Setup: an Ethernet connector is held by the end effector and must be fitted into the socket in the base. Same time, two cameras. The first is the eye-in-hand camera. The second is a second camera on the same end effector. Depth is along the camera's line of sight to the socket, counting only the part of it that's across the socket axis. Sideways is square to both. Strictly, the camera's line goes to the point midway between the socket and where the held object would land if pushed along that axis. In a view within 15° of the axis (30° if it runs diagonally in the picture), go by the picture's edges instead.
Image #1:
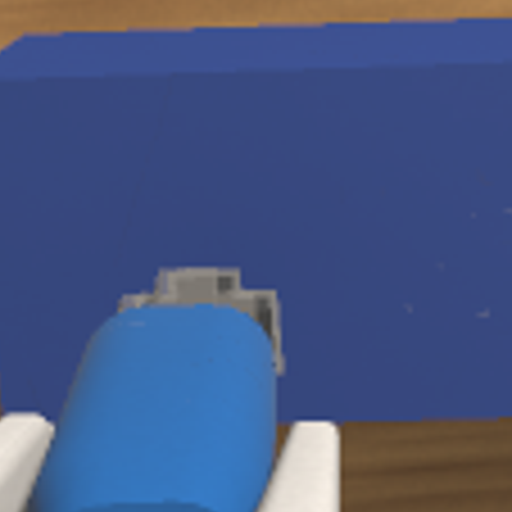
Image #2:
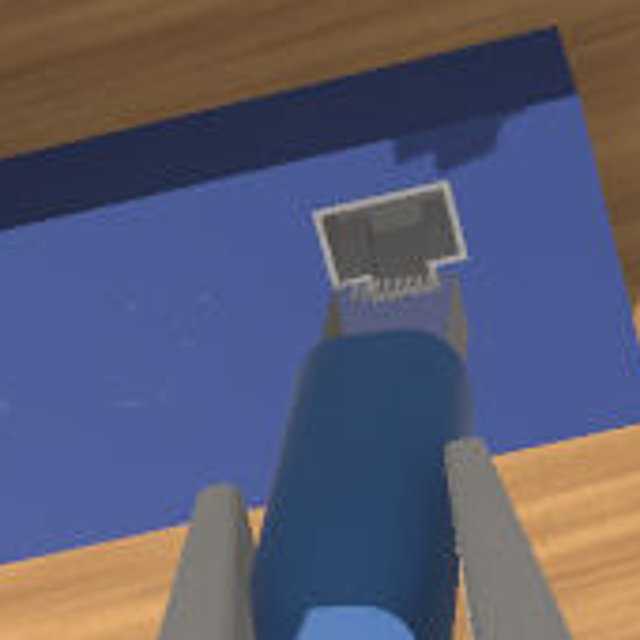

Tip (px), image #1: [191, 326]
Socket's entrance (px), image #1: [209, 333]
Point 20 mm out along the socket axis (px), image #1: [165, 424]
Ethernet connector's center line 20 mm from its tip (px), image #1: [176, 403]
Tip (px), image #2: [401, 306]
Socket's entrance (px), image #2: [390, 235]
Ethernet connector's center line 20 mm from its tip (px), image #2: [381, 426]
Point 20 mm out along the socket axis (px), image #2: [397, 325]
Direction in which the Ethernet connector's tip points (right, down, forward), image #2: [0.16, -0.35, 0.92]
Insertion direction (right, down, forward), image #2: [0.04, -0.25, 0.97]
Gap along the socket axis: 8 mm
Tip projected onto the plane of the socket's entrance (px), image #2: [398, 271]
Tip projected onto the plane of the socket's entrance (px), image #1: [207, 295]
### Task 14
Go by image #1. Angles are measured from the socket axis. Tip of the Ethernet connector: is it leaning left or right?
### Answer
Left.
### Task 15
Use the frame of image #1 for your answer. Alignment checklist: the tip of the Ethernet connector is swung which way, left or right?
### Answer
left
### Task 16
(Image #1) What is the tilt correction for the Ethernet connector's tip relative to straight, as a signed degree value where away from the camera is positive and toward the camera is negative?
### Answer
-7.4°
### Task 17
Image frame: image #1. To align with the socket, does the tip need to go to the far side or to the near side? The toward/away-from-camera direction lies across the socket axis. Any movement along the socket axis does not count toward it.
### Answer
Far side
